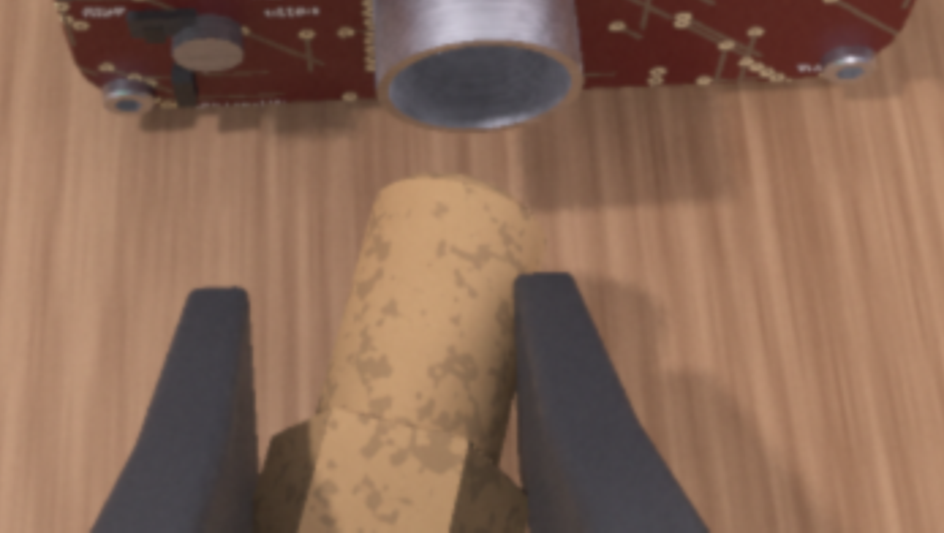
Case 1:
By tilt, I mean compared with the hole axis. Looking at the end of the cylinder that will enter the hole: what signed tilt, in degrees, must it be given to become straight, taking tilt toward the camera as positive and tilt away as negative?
5°
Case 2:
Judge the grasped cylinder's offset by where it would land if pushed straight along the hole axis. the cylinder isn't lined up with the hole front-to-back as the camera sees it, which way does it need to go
forward, toward the camera
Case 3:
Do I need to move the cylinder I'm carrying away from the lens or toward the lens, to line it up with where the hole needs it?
I need to move it toward the lens.
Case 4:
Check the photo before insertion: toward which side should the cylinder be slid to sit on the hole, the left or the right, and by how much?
The right, 2.6 mm
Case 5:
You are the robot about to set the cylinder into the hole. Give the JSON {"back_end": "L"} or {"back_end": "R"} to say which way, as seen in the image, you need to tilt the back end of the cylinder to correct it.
{"back_end": "R"}
